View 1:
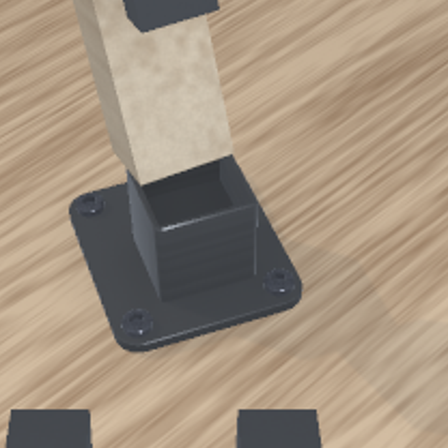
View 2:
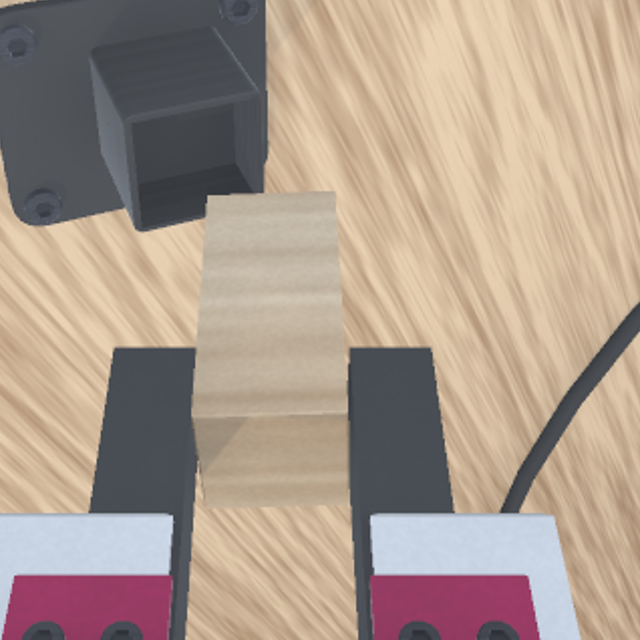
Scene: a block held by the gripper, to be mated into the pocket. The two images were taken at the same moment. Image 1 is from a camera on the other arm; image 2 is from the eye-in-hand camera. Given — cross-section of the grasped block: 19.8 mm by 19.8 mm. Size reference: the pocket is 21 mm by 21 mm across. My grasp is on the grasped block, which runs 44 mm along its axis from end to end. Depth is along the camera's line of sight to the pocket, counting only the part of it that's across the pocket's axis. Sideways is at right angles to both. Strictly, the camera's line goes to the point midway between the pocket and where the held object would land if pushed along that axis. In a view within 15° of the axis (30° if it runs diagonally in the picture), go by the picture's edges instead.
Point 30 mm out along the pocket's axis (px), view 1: [185, 73]
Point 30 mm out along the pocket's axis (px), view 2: [258, 272]
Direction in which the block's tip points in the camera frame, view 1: [0.21, 0.84, 0.50]

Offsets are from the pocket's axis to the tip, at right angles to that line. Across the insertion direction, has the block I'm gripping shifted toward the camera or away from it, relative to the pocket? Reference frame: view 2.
It has shifted away from the camera.

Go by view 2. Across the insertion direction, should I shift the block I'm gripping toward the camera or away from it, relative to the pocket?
I should shift it toward the camera.
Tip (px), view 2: [274, 239]
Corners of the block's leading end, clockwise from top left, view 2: [207, 194], [335, 189], [337, 281], [218, 286]
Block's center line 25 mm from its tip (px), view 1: [144, 36]
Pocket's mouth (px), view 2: [198, 164]
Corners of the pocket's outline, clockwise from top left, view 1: [130, 161], [218, 138], [252, 200], [159, 226]
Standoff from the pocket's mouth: 16.7 mm
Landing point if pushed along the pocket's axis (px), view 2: [240, 183]
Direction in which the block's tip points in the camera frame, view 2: [0.00, -0.64, 0.77]
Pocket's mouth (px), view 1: [190, 180]

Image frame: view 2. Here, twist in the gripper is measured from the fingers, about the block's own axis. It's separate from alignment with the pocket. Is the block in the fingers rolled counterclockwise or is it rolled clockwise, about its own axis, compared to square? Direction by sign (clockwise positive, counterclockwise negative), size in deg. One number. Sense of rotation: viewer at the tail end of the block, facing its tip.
-3

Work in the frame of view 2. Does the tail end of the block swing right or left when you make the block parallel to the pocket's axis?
Right
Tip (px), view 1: [172, 153]
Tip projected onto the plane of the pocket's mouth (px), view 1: [175, 210]

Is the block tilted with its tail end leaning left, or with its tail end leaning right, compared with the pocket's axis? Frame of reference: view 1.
Left
